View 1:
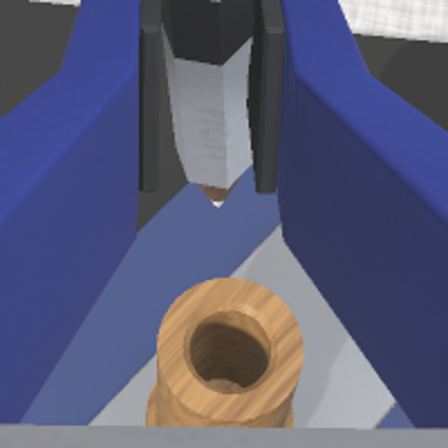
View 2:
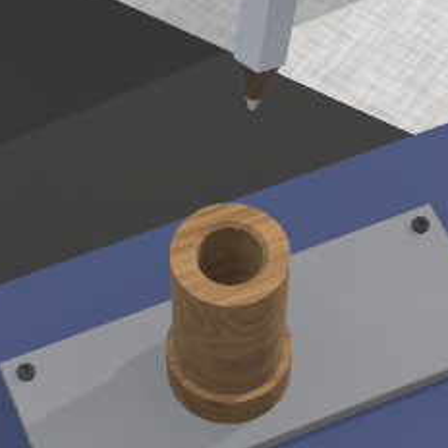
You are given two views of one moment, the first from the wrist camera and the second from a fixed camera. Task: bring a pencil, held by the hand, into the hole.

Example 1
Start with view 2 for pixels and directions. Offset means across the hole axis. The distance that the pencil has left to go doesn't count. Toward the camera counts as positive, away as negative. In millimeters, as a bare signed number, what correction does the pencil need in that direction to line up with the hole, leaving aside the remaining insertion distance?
-3.3
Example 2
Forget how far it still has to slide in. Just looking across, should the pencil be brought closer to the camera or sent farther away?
farther away
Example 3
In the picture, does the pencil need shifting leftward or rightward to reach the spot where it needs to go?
It needs shifting leftward.
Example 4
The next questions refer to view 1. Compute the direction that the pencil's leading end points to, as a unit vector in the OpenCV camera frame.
[0.05, 0.52, 0.85]
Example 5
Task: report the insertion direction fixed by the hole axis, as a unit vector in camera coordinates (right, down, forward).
[-0.02, 0.55, 0.83]
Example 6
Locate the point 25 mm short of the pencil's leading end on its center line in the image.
[213, 129]
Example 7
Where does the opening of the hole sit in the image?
[230, 347]
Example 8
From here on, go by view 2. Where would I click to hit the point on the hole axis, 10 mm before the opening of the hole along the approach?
[230, 229]
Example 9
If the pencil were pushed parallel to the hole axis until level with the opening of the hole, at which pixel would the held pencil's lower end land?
[246, 266]
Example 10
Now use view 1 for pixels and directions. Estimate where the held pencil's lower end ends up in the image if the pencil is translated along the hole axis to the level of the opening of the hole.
[204, 338]
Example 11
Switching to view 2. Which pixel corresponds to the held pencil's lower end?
[251, 107]
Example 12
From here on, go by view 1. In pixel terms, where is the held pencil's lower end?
[218, 203]
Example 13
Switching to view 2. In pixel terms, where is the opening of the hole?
[229, 253]
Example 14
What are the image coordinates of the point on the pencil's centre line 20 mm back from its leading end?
[262, 40]
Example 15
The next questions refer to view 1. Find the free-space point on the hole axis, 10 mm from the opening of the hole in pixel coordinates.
[233, 328]
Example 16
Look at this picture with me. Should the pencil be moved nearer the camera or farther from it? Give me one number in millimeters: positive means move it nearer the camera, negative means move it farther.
+0.9 mm
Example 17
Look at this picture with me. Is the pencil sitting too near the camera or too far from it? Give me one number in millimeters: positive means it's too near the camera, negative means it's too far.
-0.9 mm
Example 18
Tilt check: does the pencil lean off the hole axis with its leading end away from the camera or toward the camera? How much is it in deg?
3° away
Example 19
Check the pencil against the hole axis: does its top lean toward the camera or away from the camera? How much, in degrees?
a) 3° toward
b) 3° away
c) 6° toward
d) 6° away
a
